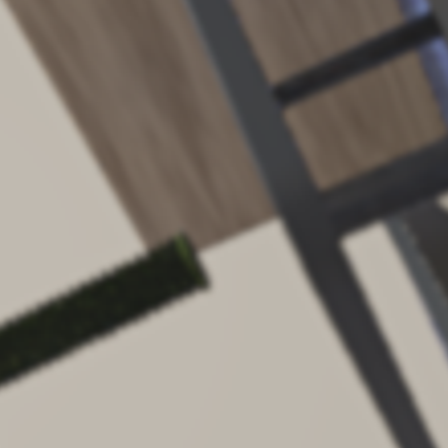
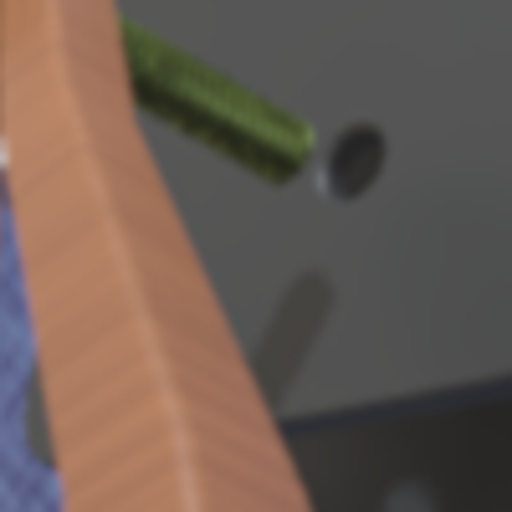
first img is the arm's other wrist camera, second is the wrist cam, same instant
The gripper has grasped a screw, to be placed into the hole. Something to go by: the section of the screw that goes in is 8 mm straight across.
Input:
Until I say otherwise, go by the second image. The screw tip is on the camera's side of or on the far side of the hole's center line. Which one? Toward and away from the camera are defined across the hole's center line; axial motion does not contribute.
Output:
camera's side

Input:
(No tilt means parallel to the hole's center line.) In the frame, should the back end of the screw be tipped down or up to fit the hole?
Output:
up

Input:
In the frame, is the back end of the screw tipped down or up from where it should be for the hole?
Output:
down

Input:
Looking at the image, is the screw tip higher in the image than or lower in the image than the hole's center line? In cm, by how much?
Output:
0.29 cm lower

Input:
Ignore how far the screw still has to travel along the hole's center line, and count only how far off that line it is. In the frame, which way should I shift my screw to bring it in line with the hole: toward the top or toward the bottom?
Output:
top

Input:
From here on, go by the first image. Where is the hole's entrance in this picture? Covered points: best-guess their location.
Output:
(279, 192)

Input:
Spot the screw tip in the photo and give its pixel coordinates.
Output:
(197, 259)

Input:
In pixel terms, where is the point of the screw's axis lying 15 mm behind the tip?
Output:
(82, 315)

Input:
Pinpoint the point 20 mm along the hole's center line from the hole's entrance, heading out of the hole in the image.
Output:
(121, 262)

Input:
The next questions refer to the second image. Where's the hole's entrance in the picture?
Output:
(350, 162)

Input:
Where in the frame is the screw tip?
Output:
(289, 153)

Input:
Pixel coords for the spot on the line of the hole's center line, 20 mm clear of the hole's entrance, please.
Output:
(226, 79)

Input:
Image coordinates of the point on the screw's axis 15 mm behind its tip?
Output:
(185, 94)

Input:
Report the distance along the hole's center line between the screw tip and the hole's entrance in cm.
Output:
1.12 cm

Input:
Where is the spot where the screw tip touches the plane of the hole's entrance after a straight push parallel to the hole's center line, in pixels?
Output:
(359, 199)

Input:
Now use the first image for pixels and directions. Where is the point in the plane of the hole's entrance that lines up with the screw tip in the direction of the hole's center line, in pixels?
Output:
(290, 219)
